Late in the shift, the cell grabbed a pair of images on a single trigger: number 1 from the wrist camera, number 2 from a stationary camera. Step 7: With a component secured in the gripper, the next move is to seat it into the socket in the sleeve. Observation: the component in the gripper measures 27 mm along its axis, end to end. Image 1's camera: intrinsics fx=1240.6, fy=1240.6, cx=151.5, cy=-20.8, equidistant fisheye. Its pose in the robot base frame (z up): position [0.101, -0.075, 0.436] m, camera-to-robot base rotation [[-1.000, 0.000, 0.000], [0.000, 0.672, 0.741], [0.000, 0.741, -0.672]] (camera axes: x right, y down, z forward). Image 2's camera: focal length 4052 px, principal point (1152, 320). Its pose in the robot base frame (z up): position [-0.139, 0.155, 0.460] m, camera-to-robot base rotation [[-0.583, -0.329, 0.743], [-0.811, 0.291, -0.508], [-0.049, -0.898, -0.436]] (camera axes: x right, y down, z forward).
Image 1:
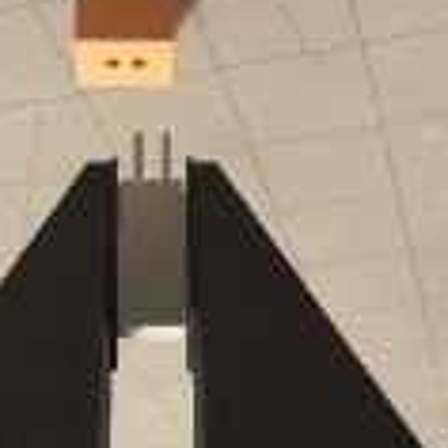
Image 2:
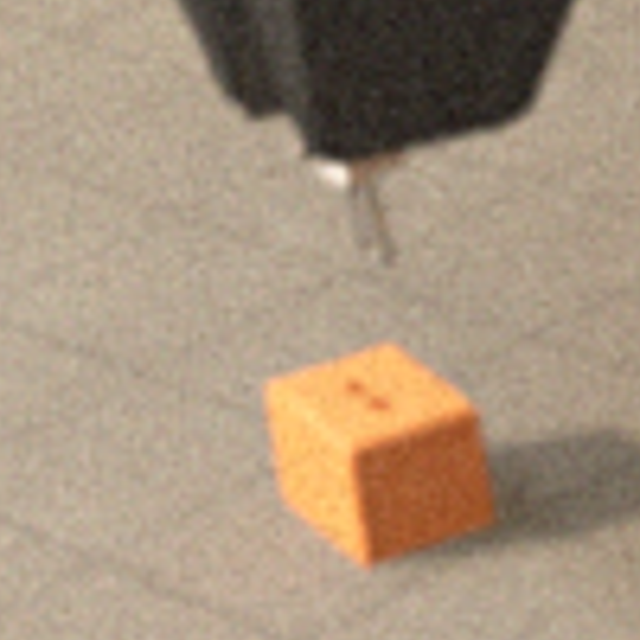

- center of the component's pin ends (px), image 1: (152, 135)
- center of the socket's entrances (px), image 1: (125, 63)
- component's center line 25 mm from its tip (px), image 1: (151, 317)
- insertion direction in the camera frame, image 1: [0.00, -0.74, 0.67]
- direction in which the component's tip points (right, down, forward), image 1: [0.00, -0.79, 0.61]
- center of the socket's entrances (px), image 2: (371, 394)
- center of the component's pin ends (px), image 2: (374, 257)
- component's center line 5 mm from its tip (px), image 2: (359, 193)
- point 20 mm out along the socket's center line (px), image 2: (332, 134)
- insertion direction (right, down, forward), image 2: [0.05, 0.90, 0.44]
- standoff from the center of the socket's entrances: 11.8 mm
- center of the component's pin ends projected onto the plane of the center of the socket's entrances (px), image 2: (396, 410)
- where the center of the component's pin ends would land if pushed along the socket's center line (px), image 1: (152, 62)
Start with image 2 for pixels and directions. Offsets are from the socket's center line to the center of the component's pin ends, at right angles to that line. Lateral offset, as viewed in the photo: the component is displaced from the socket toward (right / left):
Right
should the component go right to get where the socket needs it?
no
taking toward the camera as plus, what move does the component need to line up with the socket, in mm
-3.1 mm
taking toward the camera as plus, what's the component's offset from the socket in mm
+3.1 mm
